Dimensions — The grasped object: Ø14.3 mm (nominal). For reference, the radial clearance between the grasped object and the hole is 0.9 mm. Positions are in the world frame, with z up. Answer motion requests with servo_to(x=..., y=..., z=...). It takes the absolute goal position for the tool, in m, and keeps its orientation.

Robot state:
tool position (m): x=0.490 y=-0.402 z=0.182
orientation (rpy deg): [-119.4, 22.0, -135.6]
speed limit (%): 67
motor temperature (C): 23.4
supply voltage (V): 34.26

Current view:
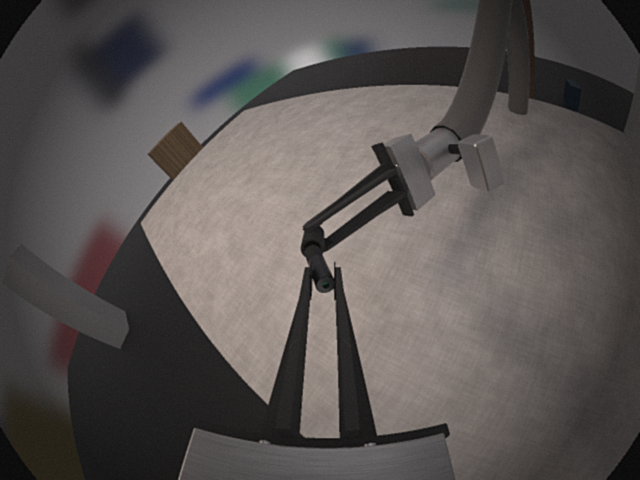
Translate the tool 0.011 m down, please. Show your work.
Now at x=0.490 y=-0.402 z=0.182
Move by x=0.000 y=0.000 z=-0.011
x: 0.490 + 0.000 = 0.490
y: -0.402 + 0.000 = -0.402
z: 0.182 - 0.011 = 0.171
=> servo_to(x=0.490, y=-0.402, z=0.171)
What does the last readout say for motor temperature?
23.4 C
